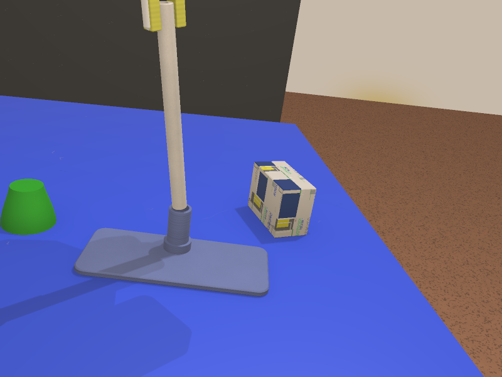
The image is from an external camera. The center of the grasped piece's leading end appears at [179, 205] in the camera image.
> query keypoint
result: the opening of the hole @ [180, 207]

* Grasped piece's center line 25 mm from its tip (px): [177, 174]
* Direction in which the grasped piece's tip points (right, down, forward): [-0.01, 0.86, 0.51]
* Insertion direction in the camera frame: [-0.14, 0.90, 0.41]
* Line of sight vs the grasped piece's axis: 57°
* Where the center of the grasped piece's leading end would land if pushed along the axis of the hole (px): [179, 210]
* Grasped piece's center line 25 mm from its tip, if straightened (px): [182, 172]
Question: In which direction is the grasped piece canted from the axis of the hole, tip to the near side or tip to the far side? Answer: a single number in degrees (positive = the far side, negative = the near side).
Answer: 6
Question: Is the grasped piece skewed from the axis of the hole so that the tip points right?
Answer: Yes
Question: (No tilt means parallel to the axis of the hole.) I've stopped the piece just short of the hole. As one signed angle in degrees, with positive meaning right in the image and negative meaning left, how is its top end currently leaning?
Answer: -8°
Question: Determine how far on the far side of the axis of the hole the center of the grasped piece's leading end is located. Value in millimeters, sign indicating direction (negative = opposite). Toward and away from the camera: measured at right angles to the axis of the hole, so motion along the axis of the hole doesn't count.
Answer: -4.7
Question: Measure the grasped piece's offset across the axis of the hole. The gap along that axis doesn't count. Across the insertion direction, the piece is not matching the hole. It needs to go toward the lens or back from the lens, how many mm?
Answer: Back from the lens, 4.7 mm.
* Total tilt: 10°
